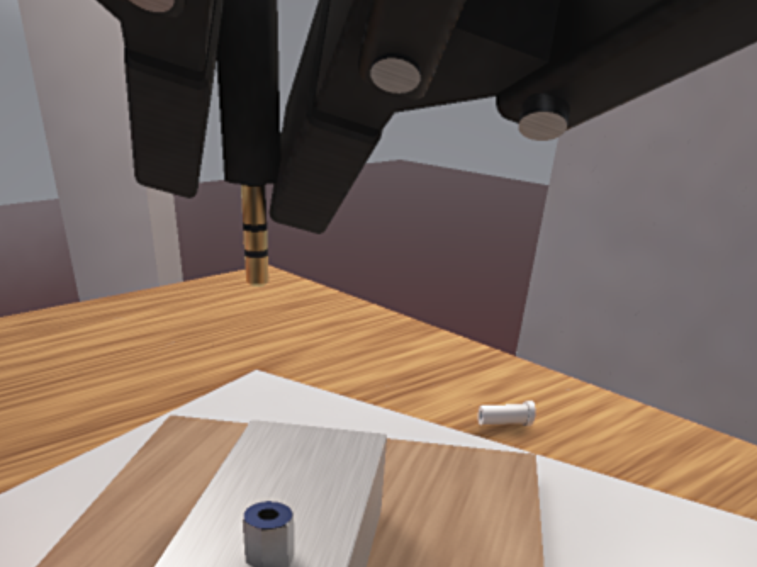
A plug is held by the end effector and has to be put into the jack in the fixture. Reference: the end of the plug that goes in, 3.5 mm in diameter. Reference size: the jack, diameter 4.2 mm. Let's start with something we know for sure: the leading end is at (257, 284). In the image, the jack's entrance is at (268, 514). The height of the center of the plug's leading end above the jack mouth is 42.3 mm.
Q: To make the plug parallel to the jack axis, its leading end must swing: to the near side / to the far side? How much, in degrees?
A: 0.0°
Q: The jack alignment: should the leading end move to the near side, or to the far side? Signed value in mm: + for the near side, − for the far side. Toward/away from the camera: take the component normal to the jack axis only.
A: 0
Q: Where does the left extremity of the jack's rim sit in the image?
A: (257, 514)
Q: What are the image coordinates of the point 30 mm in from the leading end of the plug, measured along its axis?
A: (246, 33)
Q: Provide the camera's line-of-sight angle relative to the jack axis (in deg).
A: 56.6°
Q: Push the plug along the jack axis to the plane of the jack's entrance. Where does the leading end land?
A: (268, 515)
